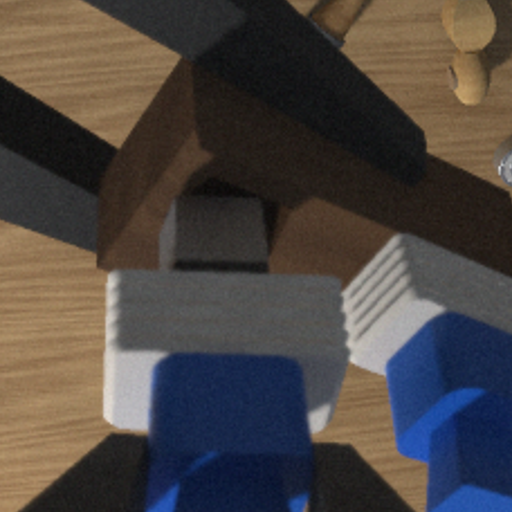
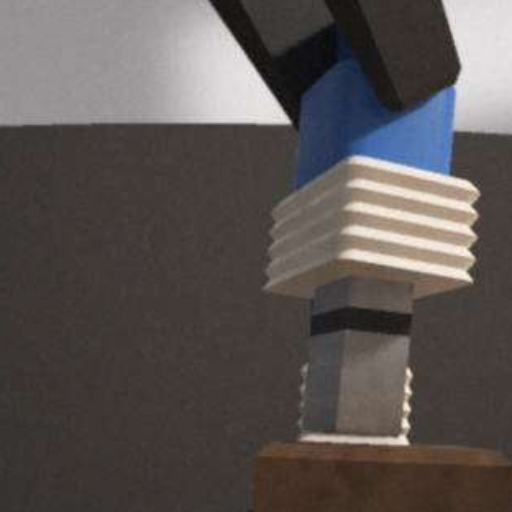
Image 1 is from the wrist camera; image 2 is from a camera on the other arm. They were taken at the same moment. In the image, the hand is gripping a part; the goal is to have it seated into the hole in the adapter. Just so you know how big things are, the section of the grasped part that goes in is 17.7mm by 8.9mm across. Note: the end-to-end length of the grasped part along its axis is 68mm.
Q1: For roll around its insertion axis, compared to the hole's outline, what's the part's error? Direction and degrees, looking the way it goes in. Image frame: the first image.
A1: Counterclockwise 25°

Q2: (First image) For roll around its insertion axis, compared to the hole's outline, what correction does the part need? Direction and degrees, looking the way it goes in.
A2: Clockwise 25°

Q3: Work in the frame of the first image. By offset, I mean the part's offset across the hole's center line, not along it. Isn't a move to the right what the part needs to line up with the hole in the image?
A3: Yes

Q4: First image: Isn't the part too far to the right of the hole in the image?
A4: No

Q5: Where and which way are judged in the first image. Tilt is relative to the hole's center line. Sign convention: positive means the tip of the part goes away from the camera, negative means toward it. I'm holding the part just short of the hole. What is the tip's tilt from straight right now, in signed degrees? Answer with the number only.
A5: -3

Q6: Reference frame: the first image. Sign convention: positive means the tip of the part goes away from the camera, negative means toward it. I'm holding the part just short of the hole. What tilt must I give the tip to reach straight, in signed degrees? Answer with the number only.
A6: 3

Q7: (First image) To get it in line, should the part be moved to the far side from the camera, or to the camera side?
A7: To the far side from the camera, 2 mm.

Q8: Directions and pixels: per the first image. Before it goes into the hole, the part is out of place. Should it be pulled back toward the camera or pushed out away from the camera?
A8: Pushed out
